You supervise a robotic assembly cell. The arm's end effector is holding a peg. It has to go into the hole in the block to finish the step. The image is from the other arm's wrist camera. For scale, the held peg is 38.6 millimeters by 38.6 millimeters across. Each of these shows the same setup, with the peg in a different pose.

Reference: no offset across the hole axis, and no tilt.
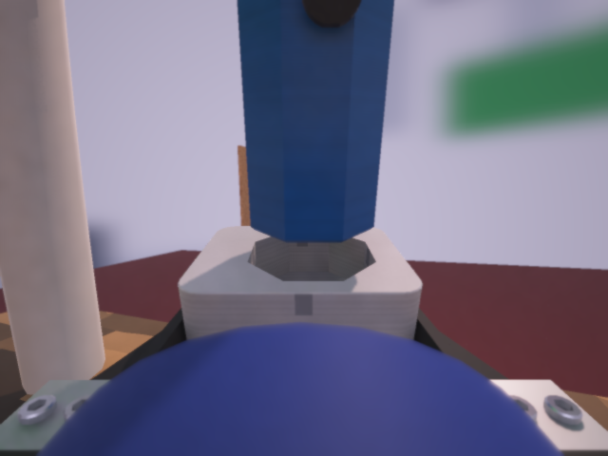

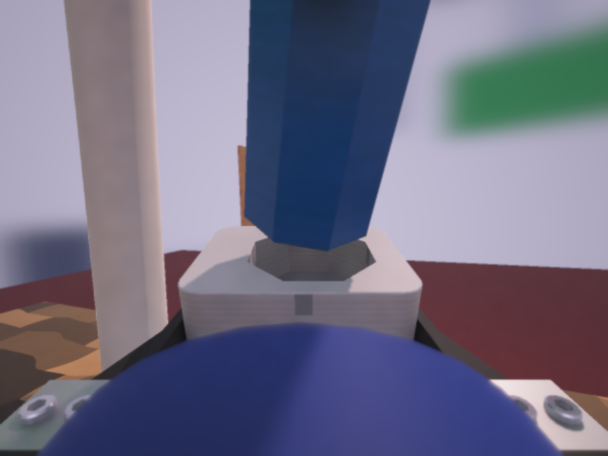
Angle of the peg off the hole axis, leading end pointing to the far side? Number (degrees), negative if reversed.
10
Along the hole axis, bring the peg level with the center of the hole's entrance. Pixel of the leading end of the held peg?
(306, 251)
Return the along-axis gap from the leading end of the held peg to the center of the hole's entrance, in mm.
12.2

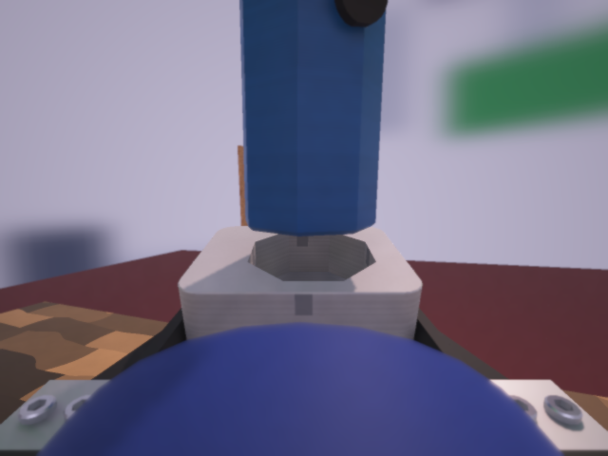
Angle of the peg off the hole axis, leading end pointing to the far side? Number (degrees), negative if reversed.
-10
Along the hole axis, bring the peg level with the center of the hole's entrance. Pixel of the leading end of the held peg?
(307, 258)
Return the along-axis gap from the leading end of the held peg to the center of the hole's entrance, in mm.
11.9

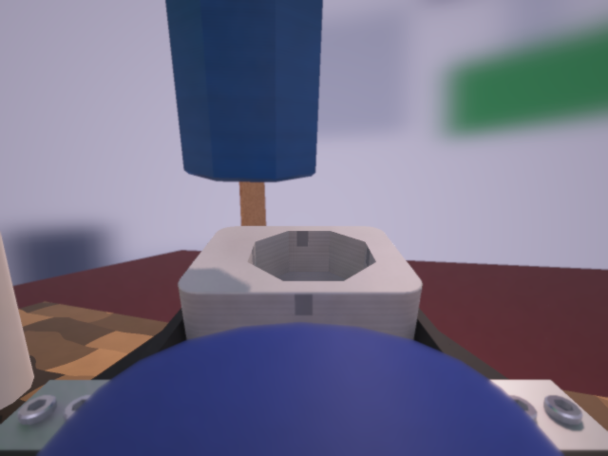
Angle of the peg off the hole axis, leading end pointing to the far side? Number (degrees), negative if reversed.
0
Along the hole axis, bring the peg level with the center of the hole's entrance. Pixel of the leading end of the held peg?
(257, 250)
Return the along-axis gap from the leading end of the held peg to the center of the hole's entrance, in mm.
27.8

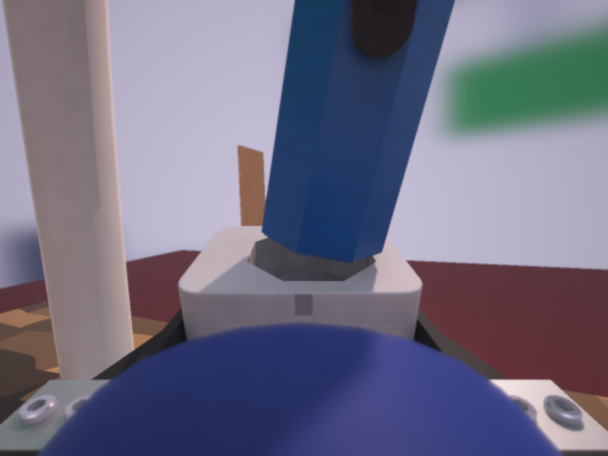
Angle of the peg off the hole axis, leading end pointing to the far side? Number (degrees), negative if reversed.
-2
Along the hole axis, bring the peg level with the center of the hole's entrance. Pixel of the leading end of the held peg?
(319, 252)
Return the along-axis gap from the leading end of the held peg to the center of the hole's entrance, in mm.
5.9

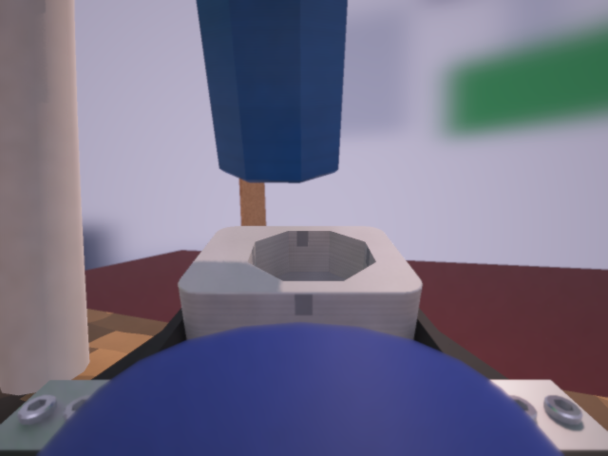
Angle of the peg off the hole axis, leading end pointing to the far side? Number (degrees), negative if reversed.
8
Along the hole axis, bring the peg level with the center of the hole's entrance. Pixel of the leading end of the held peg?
(282, 241)
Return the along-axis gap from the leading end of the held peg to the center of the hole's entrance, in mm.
28.3

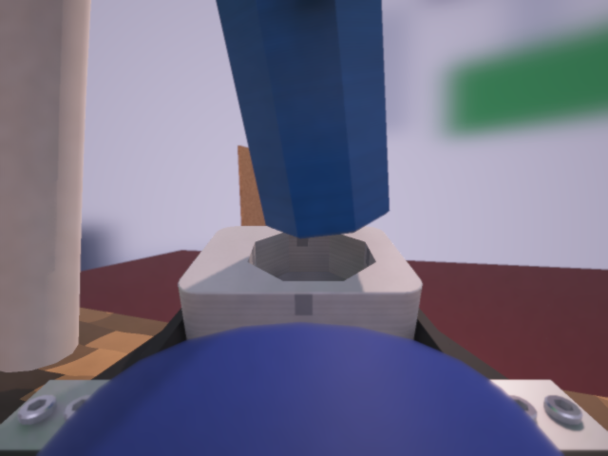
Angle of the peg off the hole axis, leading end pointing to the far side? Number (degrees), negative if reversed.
4
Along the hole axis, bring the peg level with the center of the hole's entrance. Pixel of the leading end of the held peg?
(325, 250)
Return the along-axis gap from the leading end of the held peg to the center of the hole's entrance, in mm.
14.0

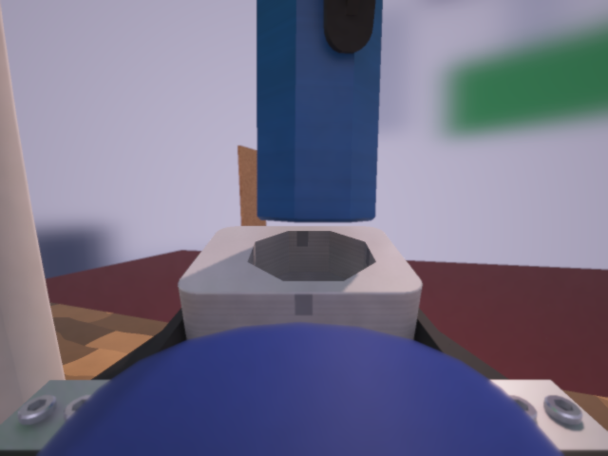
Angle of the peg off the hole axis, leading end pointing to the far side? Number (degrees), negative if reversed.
-15
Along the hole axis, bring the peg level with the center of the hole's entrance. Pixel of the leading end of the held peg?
(313, 247)
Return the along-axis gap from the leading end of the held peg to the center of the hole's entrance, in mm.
10.7
